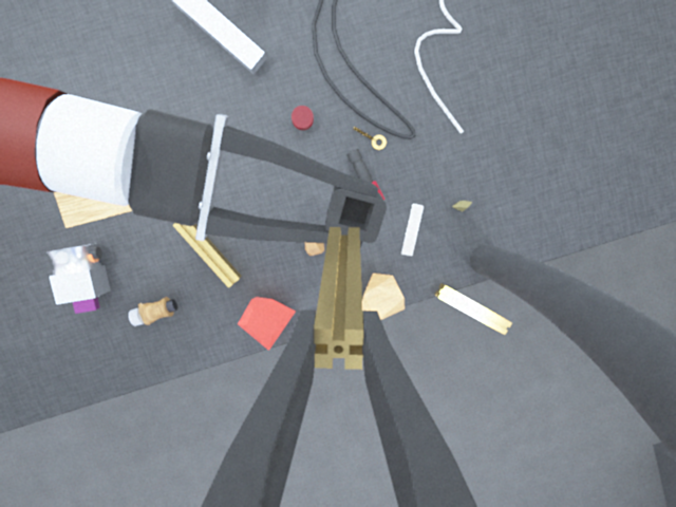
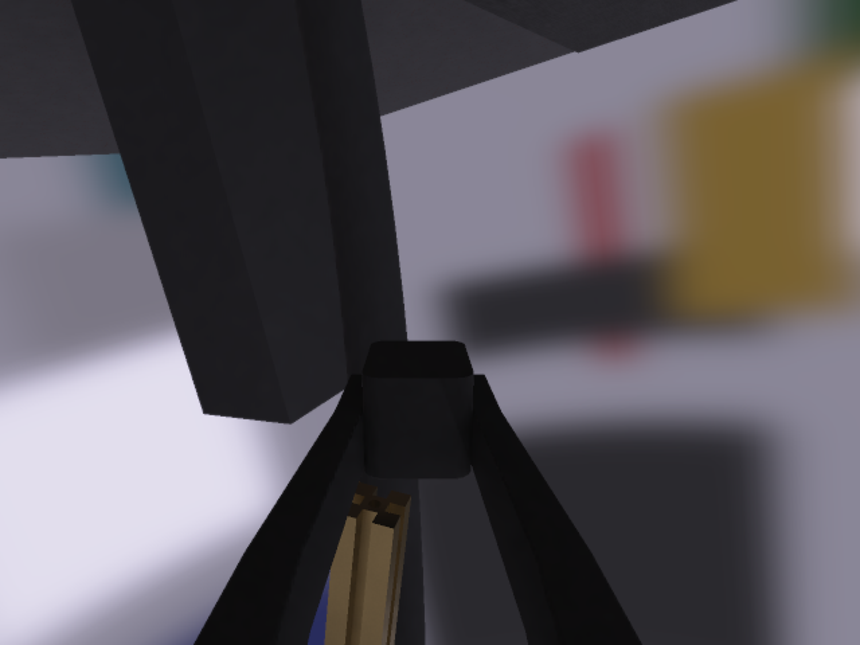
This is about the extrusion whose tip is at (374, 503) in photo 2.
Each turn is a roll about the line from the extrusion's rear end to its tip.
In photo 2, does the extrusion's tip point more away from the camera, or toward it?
toward

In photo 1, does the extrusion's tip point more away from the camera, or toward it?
away

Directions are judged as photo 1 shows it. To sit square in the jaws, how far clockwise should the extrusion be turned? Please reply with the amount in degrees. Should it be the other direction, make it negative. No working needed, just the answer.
0

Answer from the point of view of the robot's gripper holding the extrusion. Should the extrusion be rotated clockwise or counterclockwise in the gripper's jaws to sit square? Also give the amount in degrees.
0°

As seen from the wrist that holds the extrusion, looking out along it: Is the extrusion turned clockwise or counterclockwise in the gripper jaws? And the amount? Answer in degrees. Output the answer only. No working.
0°

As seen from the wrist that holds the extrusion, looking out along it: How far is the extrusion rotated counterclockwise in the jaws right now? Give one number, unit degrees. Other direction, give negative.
0
